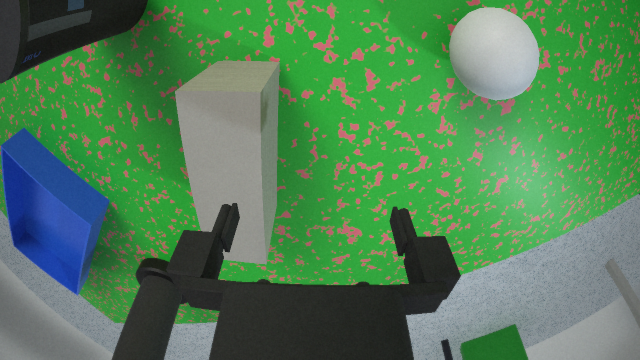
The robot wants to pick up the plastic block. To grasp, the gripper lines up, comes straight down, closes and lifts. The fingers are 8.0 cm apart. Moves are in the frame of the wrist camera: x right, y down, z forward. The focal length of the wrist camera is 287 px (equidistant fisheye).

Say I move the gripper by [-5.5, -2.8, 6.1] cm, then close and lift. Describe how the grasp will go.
It's held firmly, and lifts cleanly.
